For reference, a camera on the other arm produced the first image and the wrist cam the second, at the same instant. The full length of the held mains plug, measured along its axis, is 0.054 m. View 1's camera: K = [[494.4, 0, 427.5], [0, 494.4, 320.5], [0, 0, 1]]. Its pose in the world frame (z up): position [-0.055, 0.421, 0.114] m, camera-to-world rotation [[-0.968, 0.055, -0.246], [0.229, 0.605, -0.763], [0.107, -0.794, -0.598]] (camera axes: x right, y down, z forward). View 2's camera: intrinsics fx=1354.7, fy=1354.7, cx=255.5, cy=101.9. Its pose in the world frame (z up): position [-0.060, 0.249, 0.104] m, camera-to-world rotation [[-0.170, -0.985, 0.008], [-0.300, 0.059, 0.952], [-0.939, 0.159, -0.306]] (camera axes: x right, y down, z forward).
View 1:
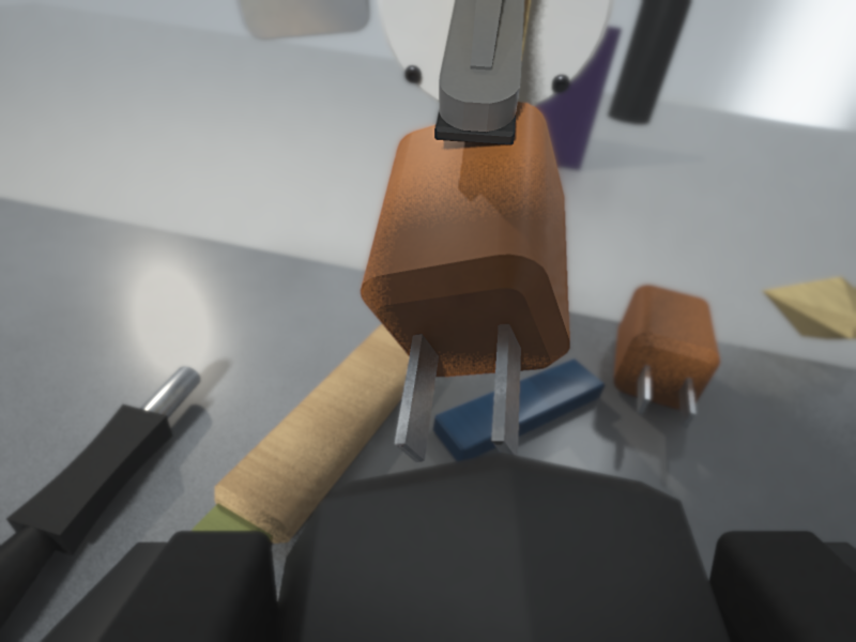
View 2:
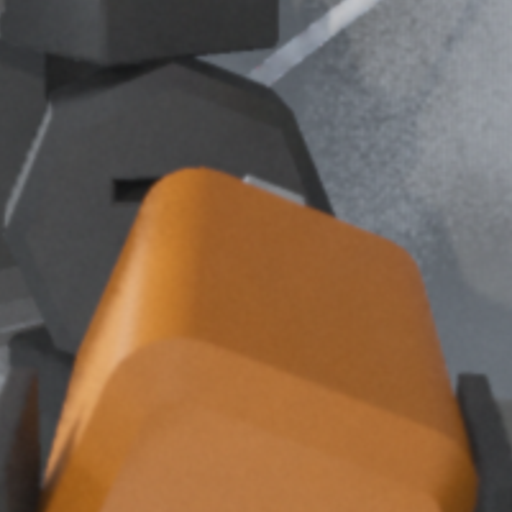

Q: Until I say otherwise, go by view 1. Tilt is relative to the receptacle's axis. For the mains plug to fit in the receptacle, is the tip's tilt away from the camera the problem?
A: Yes
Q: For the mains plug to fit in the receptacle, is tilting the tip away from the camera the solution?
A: No
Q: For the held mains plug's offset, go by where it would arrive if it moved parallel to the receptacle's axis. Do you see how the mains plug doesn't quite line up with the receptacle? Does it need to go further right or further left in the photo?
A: It needs to go further right.
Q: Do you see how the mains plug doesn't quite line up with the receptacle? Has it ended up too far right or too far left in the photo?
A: It's ended up too far left.
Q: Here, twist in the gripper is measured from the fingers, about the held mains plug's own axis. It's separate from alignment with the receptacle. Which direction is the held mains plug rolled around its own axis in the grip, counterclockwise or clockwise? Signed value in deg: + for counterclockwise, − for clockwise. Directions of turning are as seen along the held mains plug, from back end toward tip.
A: -22
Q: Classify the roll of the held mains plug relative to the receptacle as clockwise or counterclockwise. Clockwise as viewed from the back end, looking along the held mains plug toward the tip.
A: Clockwise
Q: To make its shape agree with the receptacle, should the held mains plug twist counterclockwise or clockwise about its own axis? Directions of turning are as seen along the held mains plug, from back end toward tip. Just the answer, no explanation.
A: Counterclockwise
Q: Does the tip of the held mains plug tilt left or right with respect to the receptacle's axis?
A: Left
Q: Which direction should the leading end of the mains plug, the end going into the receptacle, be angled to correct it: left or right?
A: right
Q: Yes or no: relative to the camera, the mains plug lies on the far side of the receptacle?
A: Yes
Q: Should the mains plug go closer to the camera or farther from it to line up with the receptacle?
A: Closer
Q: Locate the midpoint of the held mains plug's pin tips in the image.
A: (455, 454)
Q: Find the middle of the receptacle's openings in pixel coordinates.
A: (499, 521)
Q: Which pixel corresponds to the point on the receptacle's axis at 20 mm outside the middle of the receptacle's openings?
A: (483, 354)
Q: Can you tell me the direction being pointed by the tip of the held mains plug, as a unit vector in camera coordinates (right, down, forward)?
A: [-0.13, 0.83, -0.55]
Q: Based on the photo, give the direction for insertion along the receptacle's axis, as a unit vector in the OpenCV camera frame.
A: [0.00, 0.74, -0.67]
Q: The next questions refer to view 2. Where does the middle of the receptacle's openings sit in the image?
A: (147, 245)
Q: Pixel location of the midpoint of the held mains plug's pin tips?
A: (248, 243)
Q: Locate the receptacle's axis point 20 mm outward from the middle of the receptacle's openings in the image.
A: (162, 303)
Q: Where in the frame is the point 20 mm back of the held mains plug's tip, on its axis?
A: (247, 332)
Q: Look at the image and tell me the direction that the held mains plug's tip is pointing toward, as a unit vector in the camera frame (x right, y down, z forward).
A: [0.00, -0.30, 0.95]
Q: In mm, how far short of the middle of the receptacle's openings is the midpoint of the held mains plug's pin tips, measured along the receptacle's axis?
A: 11.8 mm
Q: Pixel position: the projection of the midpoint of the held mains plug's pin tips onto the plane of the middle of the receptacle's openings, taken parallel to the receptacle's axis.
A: (233, 214)
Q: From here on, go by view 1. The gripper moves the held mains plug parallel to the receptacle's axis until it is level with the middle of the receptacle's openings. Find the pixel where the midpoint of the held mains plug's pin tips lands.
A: (459, 554)
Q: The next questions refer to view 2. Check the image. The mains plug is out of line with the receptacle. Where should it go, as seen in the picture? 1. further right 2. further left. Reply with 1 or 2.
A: 2
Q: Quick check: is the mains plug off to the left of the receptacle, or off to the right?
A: It's off to the right.
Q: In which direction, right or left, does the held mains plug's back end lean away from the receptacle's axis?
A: Left
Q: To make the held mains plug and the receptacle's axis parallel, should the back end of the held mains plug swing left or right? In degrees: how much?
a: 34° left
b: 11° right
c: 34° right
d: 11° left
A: b
